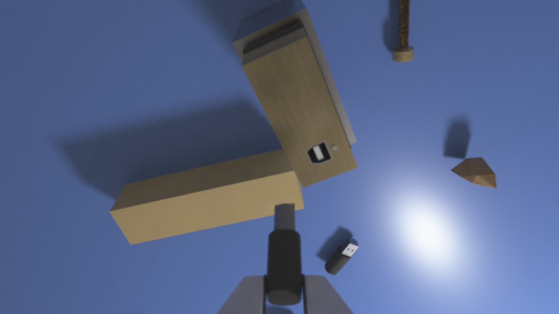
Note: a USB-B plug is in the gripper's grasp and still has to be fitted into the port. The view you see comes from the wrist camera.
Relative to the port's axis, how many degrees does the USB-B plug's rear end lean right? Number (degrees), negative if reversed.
-4
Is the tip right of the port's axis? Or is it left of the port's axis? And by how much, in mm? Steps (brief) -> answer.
Tip at (284, 209), port at (318, 154)
Gap along the axis ≈ 19.6 mm
Pushed straight in, it lands at (282, 179)
Its miss has a component of 39.2 px left
Scale that way ≈ 2.46 px/mm
Offset = 39.2 / 2.46 = 15.9 mm
=> Left, 15.9 mm
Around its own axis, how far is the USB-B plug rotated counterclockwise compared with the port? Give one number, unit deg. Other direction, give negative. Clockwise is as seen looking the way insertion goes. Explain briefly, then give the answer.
Across its tip, its midline runs from (274, 209) to (294, 209)
Matched to the port, that would run from (275, 212) to (293, 207)
So it's rolled about 23° clockwise
=> -23
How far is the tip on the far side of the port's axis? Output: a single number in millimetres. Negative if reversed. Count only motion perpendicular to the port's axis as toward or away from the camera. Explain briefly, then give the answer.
Tip at (284, 209), port at (318, 154)
Gap along the axis ≈ 19.6 mm
Pushed straight in, it lands at (282, 179)
Its miss has a component of 20.4 px away from the camera
Scale that way ≈ 2.06 px/mm
Offset = 20.4 / 2.06 = 9.9 mm
=> +9.9
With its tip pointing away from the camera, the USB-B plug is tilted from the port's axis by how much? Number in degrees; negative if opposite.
-13
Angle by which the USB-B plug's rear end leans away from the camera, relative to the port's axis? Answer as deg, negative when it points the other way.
+13
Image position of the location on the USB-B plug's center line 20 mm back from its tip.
(284, 258)
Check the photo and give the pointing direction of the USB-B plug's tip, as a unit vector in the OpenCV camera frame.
[0.01, -0.69, 0.72]
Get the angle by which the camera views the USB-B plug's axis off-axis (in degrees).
52°
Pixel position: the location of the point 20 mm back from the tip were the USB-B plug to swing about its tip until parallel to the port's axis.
(287, 249)
